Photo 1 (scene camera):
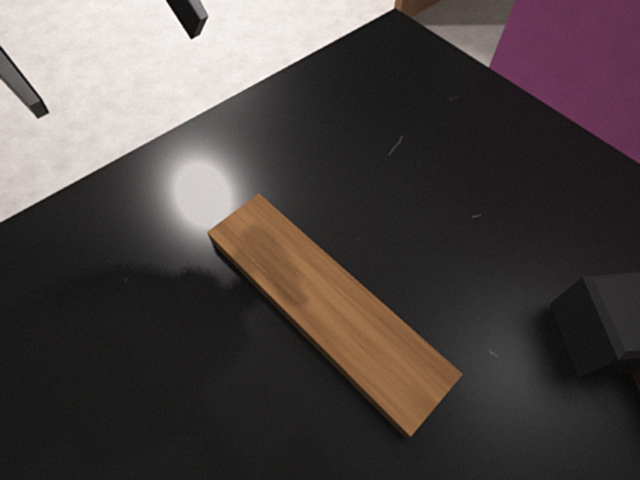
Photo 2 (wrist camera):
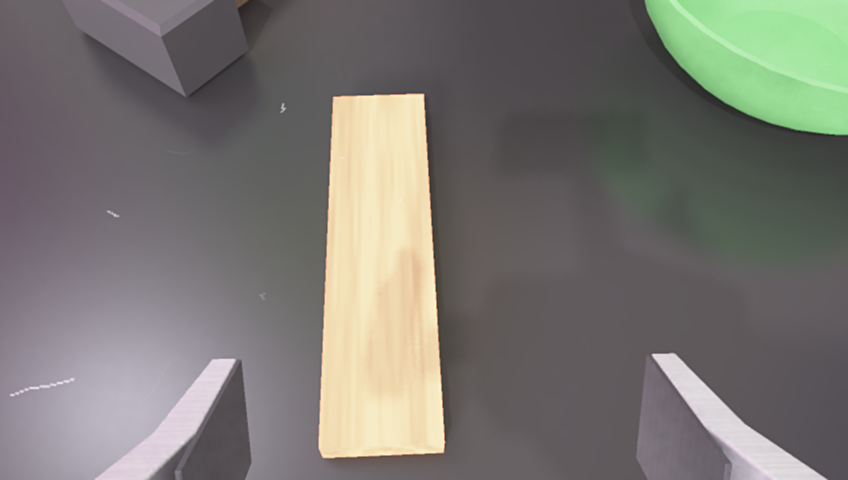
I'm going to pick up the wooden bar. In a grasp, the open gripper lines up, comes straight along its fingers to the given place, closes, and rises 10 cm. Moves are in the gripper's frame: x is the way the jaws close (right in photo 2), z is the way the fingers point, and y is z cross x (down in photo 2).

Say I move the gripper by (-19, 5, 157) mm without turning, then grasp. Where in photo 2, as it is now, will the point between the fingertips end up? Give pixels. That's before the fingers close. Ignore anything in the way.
(381, 216)

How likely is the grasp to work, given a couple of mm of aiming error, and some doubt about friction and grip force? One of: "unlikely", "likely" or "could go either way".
likely
